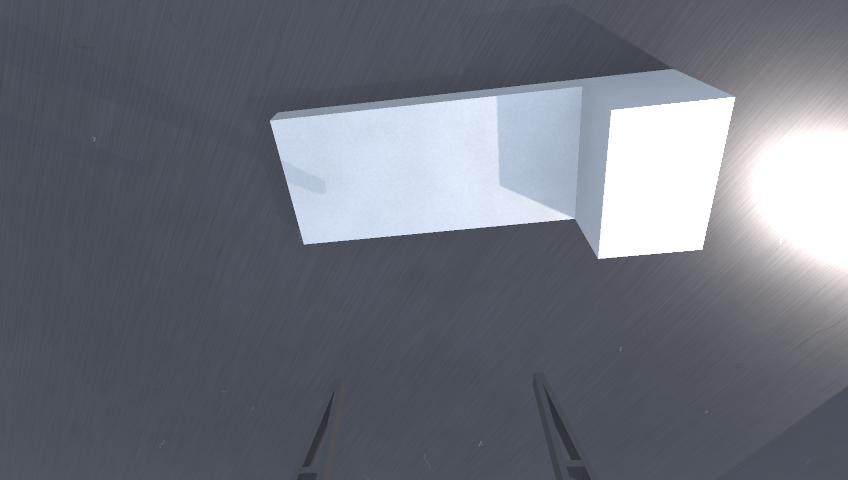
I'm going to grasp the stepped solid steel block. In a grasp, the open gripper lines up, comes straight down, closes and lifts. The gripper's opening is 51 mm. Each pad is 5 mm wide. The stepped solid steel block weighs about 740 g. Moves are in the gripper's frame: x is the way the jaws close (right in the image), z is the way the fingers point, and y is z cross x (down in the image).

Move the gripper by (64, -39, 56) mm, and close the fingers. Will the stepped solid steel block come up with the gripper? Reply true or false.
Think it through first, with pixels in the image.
Open fingertips: (549, 162) and (707, 156)
Their height above the table: 13 mm
Way in: clear.
The fingers overlap it by 23 mm from their tips.
Width at the pads: 31 mm
Once gripped, the pads press on it head-on.
Weight: about 740 g
Center of mass: (539, 164), 28 mm horizontally from the middle of where it's gripped
The pads can hold that.
Answer: true
